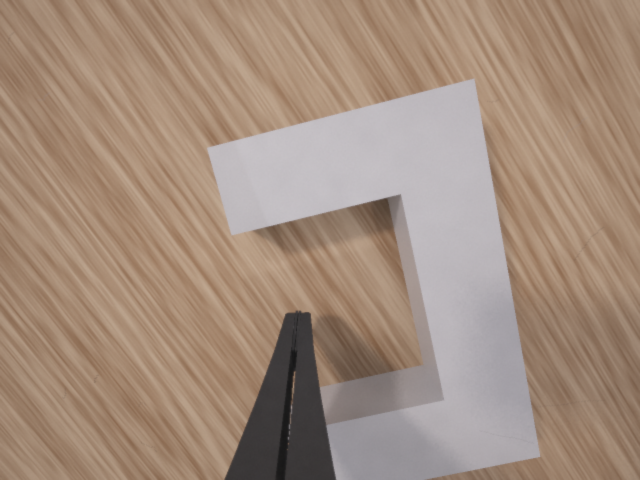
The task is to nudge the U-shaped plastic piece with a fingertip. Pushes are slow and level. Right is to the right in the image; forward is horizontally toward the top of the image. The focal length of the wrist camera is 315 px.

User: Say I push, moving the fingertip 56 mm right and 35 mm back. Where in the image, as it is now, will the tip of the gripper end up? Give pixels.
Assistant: (457, 415)

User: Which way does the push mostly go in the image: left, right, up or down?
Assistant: right

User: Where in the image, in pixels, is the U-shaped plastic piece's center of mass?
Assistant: (399, 294)

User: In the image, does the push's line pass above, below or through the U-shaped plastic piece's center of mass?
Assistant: Below it

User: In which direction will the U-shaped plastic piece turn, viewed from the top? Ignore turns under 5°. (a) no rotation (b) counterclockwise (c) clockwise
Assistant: b

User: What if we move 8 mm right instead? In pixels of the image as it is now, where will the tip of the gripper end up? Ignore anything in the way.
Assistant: (323, 321)

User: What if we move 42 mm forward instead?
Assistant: (298, 198)

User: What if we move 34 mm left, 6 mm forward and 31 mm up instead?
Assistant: (151, 346)

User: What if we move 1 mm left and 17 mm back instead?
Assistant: (298, 368)
